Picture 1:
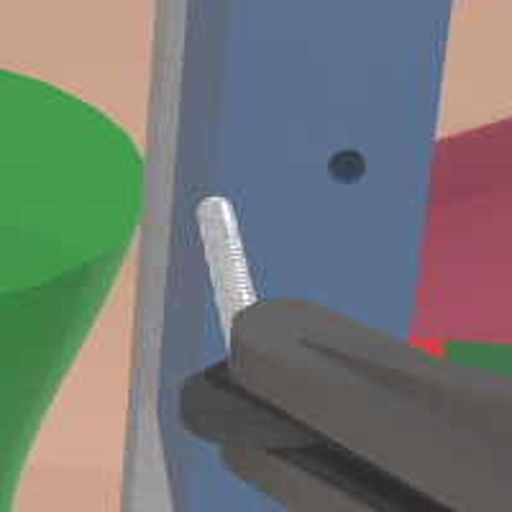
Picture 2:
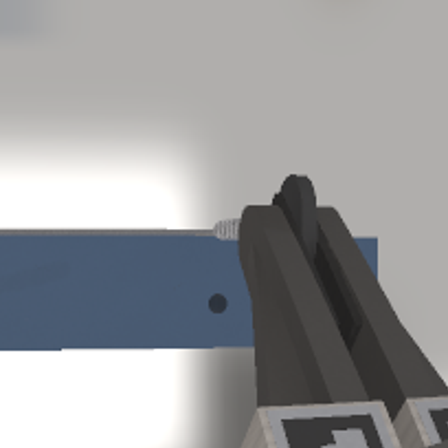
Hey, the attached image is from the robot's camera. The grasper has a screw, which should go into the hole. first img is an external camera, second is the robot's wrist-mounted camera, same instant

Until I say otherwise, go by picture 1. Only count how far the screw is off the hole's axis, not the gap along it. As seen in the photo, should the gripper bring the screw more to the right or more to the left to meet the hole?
It should bring it more to the right.
